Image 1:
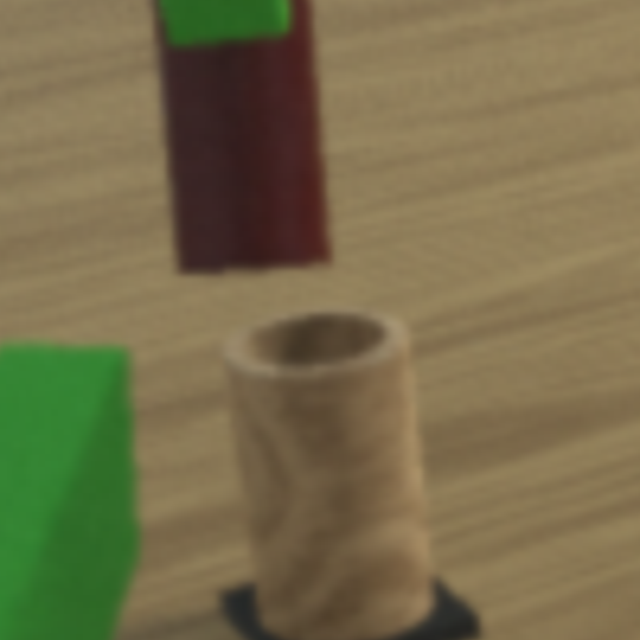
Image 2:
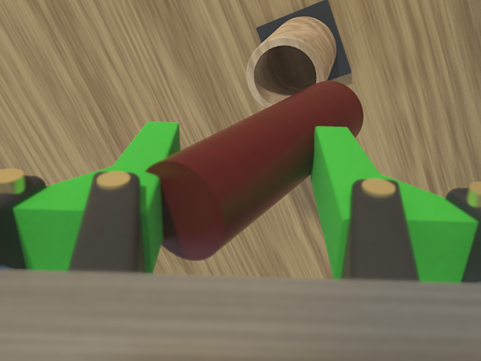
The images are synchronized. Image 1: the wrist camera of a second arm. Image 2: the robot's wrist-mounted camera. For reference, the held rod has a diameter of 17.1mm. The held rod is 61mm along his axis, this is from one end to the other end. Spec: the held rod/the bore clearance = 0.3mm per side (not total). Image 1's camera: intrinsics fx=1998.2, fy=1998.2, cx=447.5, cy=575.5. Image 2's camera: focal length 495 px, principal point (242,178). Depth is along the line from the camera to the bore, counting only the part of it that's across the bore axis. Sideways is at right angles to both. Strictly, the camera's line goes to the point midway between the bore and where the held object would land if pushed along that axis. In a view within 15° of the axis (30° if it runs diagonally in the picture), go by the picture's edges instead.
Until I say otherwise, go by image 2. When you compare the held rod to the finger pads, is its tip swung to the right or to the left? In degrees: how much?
right, 31°
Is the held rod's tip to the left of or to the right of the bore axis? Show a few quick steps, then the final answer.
Tip at (330,114), bore at (284,77)
Gap along the axis ≈ 14.0 mm
Pushed straight in, it lands at (335,98)
Its miss has a component of 54.8 px to the right
Scale that way ≈ 3.62 px/mm
Offset = 54.8 / 3.62 = 15.1 mm
Answer: right
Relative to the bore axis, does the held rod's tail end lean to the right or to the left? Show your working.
Tip at (330,114)
50 mm back along its center line: (217,187)
If it were straight, that would be at (301,212)
The difference has a component of 86.1 px to the left
At about 5.94 px/mm, that's 86.1 / 5.94 = 14.5 mm
Its tail end leans asin(14.5 / 50) = 17° that way, so its tip points to the right
Answer: left
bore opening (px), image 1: (313,339)
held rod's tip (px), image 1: (255,270)
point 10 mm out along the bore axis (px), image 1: (303,259)
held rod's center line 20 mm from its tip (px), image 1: (239,82)
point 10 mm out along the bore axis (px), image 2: (277,87)
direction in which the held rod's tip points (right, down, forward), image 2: [0.53, -0.35, 0.77]
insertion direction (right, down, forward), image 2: [0.25, -0.43, 0.87]
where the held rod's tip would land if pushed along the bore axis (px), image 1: (271,388)
